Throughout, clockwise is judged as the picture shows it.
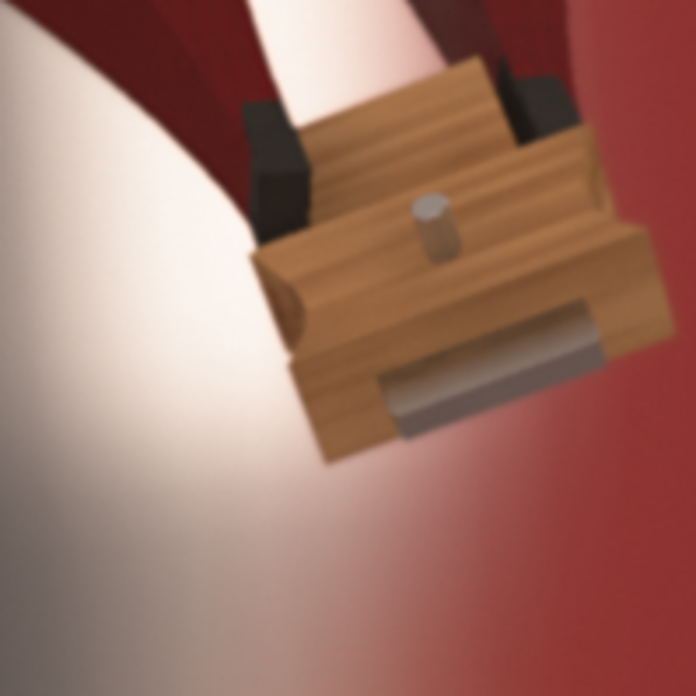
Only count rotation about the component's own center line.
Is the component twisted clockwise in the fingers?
No
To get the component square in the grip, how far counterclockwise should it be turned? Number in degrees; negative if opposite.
-19
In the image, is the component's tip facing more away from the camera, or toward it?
Toward
